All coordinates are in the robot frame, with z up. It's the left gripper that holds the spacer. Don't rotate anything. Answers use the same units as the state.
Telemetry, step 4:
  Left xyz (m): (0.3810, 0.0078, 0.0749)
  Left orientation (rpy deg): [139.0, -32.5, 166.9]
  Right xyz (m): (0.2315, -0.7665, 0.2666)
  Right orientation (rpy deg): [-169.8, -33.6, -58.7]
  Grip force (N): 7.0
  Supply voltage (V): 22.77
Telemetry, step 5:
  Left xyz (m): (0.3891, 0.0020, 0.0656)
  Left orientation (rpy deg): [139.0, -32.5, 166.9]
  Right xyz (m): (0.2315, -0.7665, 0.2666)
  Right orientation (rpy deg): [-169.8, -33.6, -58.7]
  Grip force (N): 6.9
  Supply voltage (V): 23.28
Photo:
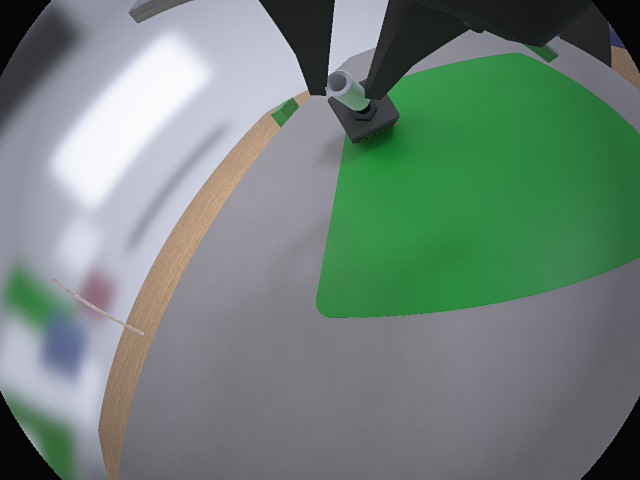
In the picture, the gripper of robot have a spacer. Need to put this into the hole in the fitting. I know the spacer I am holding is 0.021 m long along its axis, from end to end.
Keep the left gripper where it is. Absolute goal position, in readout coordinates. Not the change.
(0.3891, 0.0020, 0.0656)
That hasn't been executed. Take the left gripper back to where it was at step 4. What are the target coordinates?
(0.3810, 0.0078, 0.0749)
